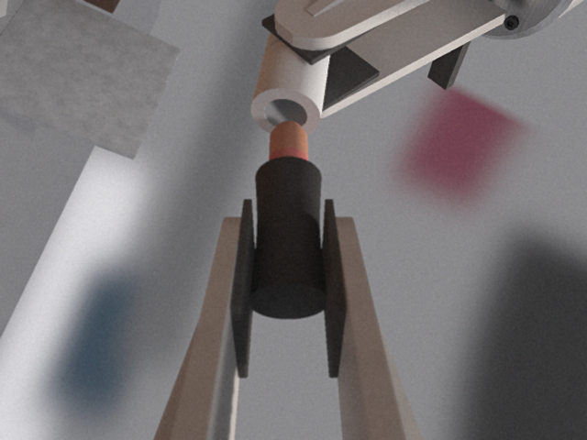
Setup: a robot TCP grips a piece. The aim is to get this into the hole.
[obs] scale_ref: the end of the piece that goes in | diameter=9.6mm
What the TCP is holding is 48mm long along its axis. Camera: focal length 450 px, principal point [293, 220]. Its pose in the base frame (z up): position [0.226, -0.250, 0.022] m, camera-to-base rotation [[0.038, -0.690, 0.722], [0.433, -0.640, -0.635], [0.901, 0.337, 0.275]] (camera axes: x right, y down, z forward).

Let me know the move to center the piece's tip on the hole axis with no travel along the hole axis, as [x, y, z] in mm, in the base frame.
[-0.8, 2.4, -2.3]
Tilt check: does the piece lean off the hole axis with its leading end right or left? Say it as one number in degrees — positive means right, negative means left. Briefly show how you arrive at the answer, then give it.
Leading end at [288, 131]
30 mm back along its center line: [288, 226]
If it were straight, that would be at [269, 233]
The difference has a component of 17.1 px right
At about 4.52 px/mm, that's 17.1 / 4.52 = 3.8 mm
Its tail end leans asin(3.8 / 30) = 7° that way, so its leading end points left
Answer: -7
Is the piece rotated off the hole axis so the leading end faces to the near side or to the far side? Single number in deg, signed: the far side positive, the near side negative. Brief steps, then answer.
If it were straight, the piece would be seen about 50° from end-on
It's seen about 43° from end-on
Its tail end leans 50 - 43 = 7° to the near side, so its leading end points to the far side
Answer: 7
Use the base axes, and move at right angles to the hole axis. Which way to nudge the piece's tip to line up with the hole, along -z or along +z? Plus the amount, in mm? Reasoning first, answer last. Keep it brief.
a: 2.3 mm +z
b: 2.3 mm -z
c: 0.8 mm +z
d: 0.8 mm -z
Move right ≈ -1.5 mm, along [-0.05, 0.27, 0.96]
Move to the far side ≈ -3.1 mm, along [0.30, -0.92, 0.27]
z: -1.5 × 0.96 + -3.1 × 0.27 = -2.3 mm
Answer: b
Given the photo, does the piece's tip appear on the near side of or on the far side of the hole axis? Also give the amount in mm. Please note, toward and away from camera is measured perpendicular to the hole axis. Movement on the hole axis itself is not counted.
3.1 mm to the far side
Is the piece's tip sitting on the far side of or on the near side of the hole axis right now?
far side
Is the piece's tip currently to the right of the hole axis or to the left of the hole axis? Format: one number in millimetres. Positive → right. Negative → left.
1.5
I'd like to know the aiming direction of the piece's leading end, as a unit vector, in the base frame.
[0.98, 0.14, -0.12]
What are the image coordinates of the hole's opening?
[285, 115]
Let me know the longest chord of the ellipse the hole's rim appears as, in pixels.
43
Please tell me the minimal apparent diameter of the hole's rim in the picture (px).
29
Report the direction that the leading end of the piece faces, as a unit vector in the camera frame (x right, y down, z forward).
[-0.01, -0.81, 0.59]
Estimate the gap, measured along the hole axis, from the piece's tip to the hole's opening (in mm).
2.4
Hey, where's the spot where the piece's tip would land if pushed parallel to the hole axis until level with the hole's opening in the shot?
[289, 124]
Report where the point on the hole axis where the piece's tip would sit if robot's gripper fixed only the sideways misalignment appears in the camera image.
[284, 122]
